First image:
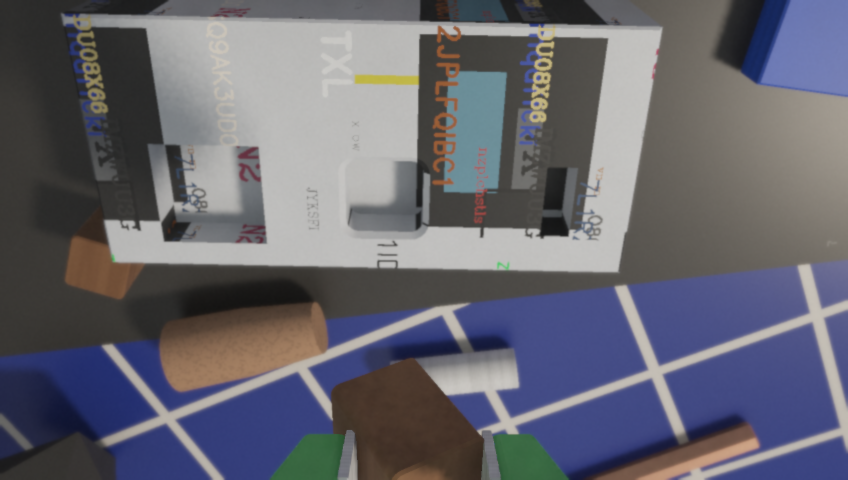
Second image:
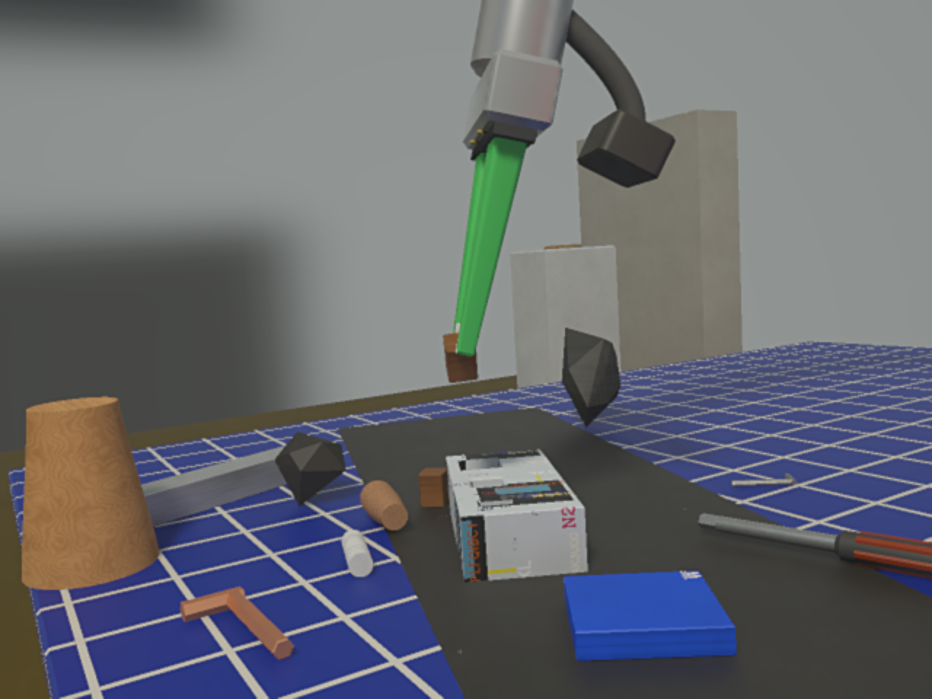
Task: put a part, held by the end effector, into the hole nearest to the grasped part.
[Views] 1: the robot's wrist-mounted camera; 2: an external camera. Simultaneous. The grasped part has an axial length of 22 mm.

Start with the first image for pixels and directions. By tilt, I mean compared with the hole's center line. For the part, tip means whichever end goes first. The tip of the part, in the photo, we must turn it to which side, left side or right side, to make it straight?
right
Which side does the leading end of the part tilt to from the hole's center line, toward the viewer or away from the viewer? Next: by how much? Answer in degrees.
0 degrees
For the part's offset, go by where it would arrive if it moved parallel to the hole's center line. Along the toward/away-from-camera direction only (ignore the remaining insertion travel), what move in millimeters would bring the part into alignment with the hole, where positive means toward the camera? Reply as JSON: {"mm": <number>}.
{"mm": 10.0}
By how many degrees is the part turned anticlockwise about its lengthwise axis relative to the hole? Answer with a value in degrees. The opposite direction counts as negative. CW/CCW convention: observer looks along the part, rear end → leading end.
1
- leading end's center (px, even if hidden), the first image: (374, 404)
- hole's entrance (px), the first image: (384, 199)
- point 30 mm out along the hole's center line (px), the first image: (377, 261)
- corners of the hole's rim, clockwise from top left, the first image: (343, 162), (424, 163), (422, 234), (346, 233)
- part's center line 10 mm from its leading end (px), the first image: (402, 442)
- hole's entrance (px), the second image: (487, 481)
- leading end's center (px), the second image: (461, 373)
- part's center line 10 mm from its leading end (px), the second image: (460, 358)
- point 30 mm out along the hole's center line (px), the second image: (483, 429)
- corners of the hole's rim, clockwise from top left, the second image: (468, 478), (501, 476), (505, 484), (471, 487)
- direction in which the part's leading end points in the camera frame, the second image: [0.07, 0.79, 0.61]
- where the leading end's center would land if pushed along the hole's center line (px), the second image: (469, 483)
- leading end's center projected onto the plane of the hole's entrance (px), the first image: (388, 236)
